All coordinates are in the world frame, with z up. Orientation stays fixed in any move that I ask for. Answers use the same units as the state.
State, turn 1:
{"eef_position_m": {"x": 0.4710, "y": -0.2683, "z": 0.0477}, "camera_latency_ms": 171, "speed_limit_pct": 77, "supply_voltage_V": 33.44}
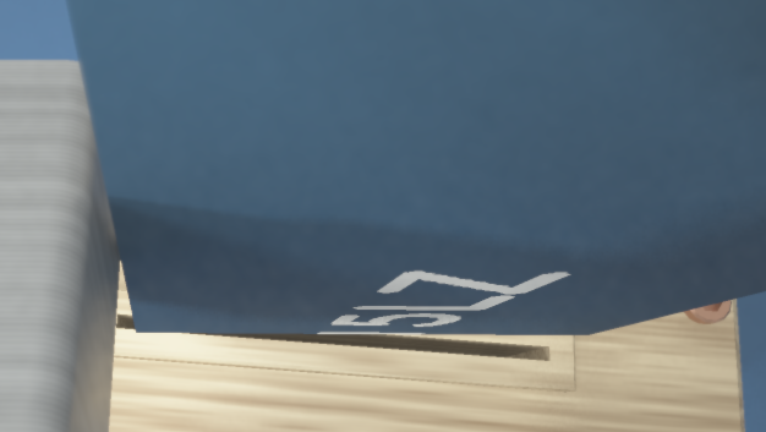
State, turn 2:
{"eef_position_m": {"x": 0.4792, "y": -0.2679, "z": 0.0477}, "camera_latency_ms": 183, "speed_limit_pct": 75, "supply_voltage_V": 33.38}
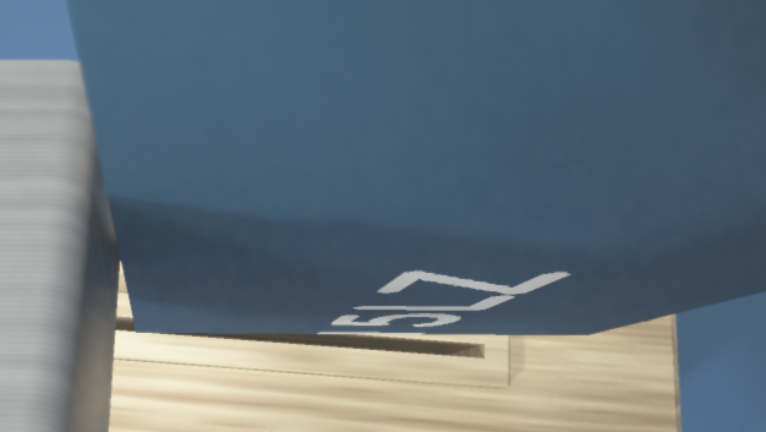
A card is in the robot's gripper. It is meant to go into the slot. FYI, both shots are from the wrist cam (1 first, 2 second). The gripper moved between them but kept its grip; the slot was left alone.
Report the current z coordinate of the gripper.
0.0477
